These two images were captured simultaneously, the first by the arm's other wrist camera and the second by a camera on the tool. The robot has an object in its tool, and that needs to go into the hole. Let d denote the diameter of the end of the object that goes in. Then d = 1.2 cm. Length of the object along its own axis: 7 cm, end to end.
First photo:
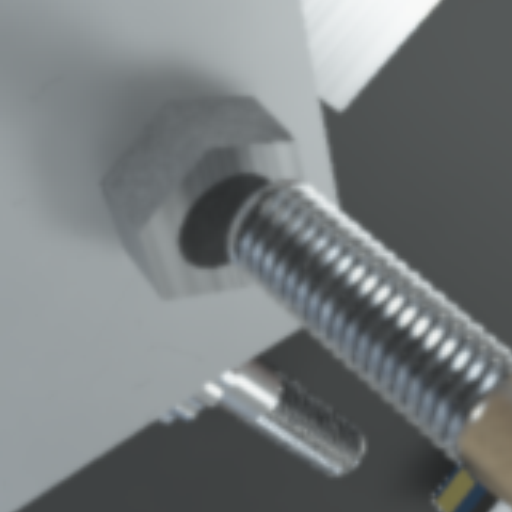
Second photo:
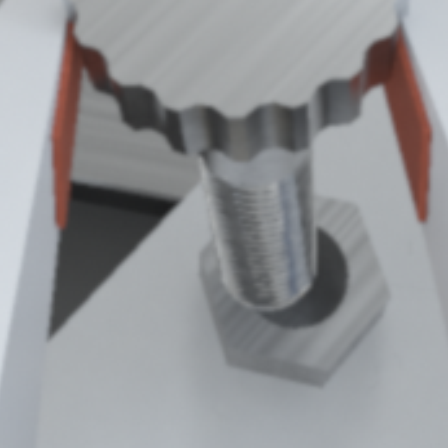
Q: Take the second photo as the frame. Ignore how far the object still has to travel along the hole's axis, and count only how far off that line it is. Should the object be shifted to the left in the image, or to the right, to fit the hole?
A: It should be shifted to the right.

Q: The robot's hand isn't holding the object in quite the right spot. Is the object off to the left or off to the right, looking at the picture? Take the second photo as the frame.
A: It's off to the left.

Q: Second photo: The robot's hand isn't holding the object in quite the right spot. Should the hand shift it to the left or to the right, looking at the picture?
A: It should shift it to the right.

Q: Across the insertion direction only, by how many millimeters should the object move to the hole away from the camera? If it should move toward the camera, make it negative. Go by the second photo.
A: +1.0 mm

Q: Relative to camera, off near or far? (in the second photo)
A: Near

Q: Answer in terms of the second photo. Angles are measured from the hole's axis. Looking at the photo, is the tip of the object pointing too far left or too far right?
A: It's pointing too far right.

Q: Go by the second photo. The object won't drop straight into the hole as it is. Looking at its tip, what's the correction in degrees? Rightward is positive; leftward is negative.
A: -5°

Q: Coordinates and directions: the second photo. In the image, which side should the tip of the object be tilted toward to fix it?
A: Left

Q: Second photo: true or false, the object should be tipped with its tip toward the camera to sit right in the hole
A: false

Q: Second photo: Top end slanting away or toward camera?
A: away
